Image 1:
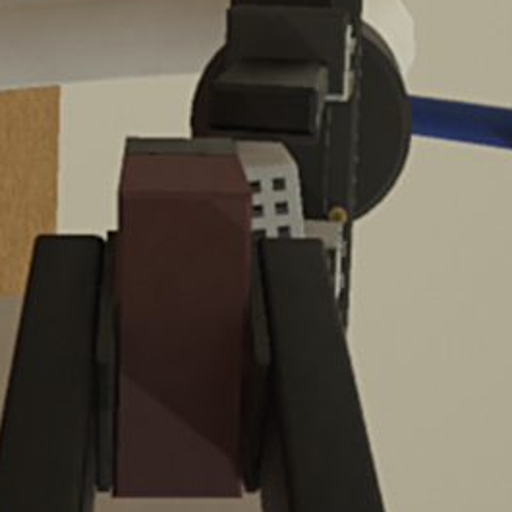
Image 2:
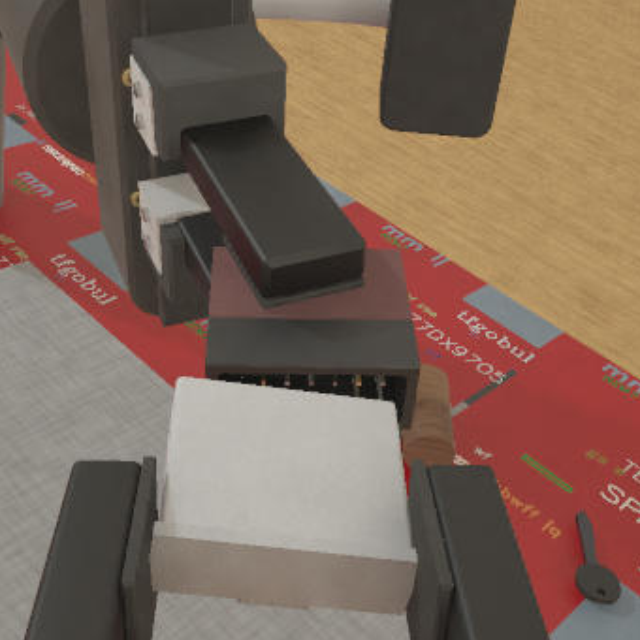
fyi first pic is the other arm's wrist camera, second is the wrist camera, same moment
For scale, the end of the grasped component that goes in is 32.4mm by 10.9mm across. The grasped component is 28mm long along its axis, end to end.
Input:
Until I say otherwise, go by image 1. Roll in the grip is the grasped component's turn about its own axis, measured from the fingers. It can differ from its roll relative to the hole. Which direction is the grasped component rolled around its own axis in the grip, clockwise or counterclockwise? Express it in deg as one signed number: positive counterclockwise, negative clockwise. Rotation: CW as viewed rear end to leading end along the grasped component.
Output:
-8.1

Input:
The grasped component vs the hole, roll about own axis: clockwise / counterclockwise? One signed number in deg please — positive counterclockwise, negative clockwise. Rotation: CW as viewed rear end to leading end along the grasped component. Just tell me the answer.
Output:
-8.1

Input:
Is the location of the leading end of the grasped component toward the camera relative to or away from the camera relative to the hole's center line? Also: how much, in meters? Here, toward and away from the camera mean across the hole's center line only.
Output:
Away, 0.0102 m

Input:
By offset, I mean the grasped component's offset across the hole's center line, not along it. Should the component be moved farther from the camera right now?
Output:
No

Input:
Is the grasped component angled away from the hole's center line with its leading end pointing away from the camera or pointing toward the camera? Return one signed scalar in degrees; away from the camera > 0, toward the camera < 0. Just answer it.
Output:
-0.4

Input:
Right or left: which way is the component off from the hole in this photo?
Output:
It's off to the right.

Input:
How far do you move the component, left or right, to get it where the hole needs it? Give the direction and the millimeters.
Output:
15.5 mm left
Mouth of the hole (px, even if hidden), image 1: (175, 259)
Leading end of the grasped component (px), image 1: (274, 257)
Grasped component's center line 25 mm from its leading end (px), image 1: (259, 220)
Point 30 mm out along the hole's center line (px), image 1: (172, 208)
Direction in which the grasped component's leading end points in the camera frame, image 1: [0.05, 0.10, -0.99]
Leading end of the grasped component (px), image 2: (281, 413)
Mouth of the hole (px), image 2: (311, 398)
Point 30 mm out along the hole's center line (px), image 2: (317, 538)
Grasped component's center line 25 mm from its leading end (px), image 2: (282, 554)
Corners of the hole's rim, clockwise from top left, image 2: (216, 373), (408, 375), (401, 422), (217, 420)
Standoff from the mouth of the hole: 0.0210 m
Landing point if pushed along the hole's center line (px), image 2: (280, 321)
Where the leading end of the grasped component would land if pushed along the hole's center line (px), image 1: (290, 299)
